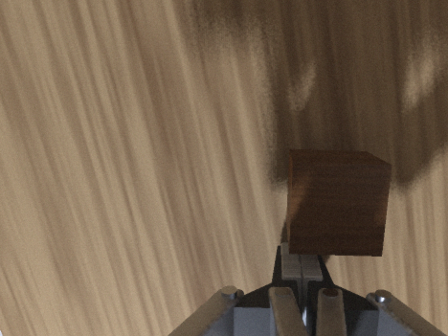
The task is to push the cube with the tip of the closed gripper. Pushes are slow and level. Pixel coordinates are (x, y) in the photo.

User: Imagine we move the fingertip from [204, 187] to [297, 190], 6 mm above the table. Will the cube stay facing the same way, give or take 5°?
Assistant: Yes

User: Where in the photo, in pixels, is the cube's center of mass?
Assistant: [331, 197]

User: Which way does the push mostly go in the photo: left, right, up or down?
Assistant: right
